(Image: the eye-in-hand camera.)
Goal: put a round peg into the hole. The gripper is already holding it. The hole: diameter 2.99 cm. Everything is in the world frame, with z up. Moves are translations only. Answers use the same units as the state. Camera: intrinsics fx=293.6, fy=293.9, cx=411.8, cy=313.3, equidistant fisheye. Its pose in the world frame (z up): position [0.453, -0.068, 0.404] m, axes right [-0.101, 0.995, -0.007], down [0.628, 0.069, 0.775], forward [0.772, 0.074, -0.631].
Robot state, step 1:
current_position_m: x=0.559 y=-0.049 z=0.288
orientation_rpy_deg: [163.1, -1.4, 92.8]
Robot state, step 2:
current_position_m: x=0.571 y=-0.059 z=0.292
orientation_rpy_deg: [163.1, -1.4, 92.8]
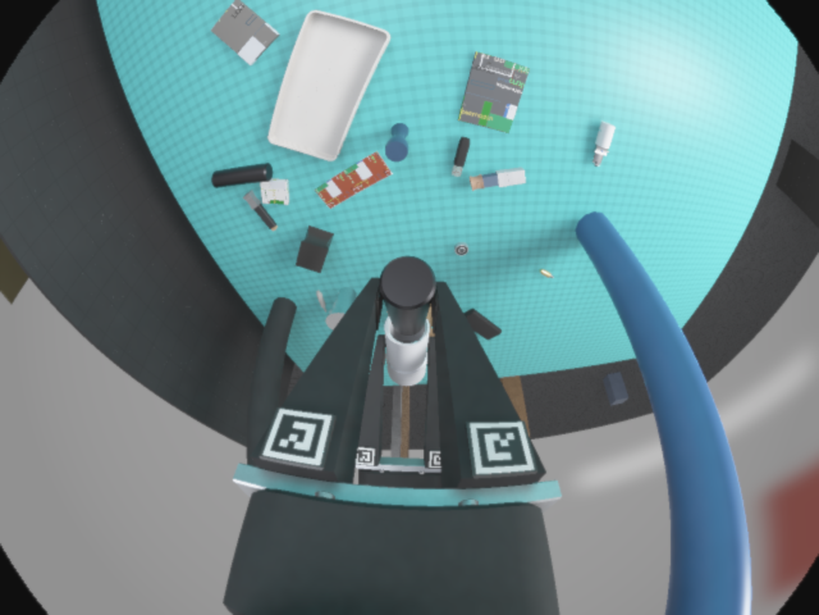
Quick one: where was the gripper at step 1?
x=0.559 y=-0.049 z=0.288
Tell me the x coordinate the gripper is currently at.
0.571
